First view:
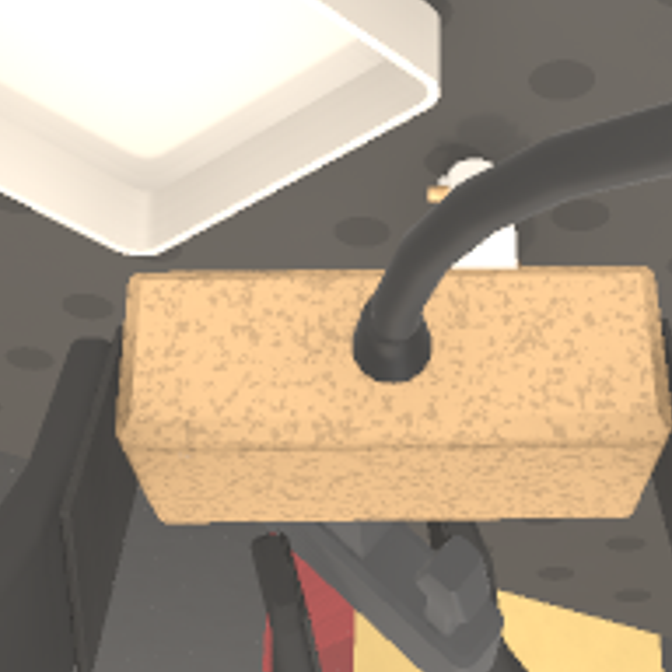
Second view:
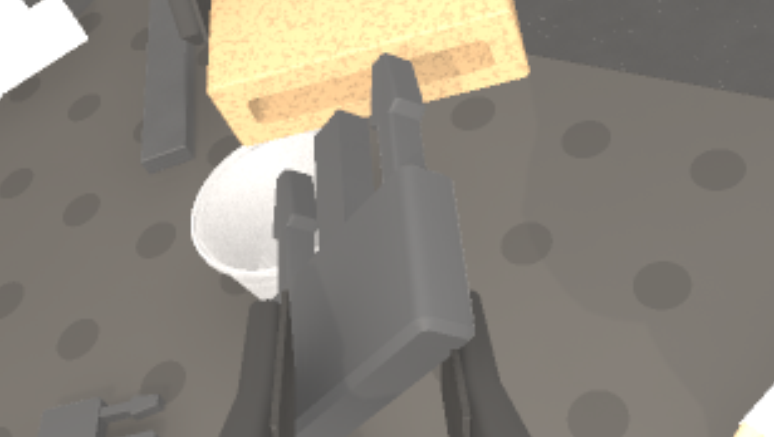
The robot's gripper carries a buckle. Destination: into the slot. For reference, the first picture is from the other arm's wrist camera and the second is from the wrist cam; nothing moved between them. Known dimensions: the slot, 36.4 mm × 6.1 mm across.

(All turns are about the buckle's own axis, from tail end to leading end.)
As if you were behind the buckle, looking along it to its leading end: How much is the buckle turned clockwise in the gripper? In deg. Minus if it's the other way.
32

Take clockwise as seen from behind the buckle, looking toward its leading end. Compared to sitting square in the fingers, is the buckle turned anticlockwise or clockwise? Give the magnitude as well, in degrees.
clockwise, 32°

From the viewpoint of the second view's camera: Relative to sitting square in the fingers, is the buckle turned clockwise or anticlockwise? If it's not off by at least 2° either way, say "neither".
clockwise
